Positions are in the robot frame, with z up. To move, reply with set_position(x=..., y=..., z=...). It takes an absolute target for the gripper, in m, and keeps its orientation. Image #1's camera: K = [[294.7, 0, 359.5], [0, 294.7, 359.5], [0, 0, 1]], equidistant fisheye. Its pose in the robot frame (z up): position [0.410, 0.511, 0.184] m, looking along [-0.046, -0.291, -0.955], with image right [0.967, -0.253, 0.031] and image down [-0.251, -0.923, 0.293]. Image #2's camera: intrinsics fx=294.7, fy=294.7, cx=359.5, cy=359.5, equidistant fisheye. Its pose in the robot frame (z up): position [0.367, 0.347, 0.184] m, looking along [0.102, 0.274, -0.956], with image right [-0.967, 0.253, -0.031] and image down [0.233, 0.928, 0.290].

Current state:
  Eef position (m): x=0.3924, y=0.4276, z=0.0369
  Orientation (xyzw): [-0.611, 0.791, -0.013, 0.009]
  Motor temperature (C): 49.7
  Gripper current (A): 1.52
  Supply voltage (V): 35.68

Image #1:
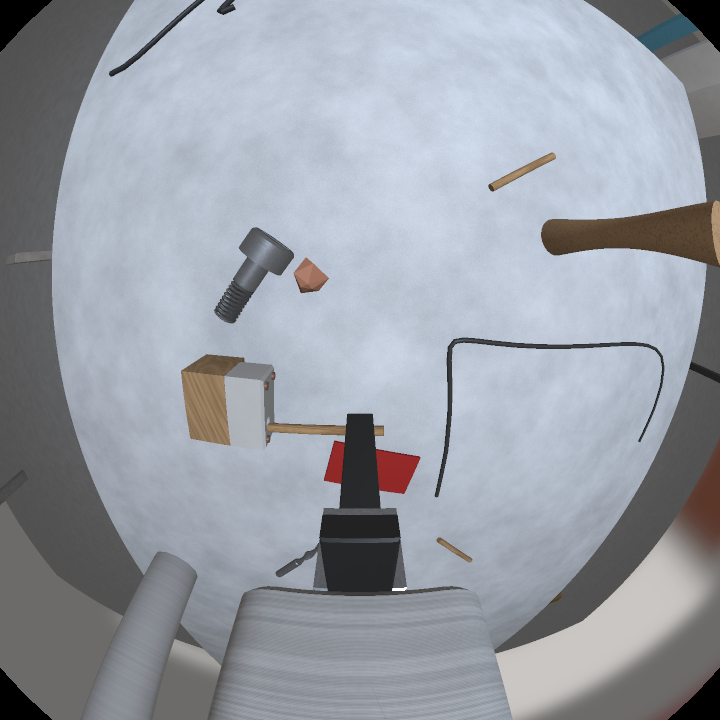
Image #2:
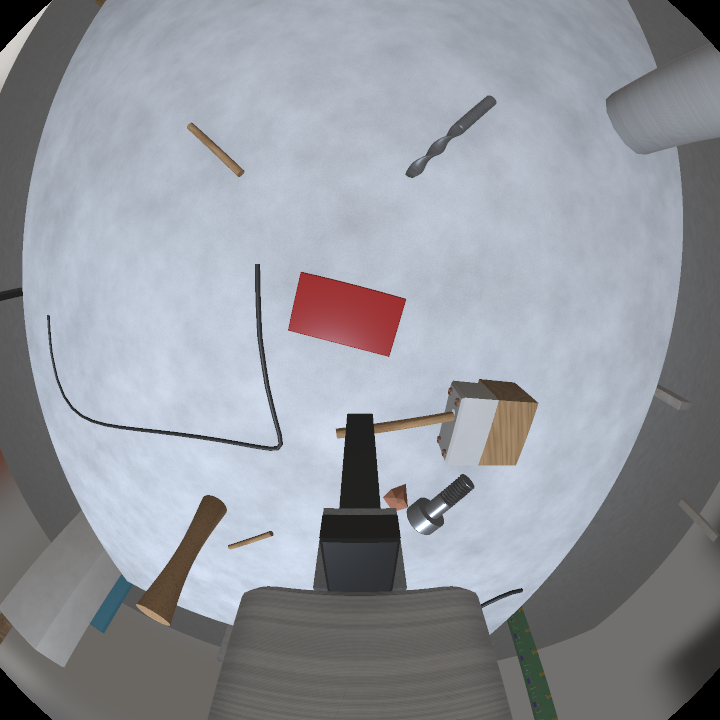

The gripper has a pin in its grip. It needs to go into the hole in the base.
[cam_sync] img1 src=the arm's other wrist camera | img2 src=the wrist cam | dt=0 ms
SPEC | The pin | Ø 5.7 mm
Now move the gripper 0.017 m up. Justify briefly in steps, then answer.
Now at x=0.3924, y=0.4276, z=0.0369
Move by x=0.0000, y=0.0000, z=0.0170
x: 0.3924 + 0.0000 = 0.3924
y: 0.4276 + 0.0000 = 0.4276
z: 0.0369 + 0.0170 = 0.0539
Answer: set_position(x=0.3924, y=0.4276, z=0.0539)
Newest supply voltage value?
35.68 V
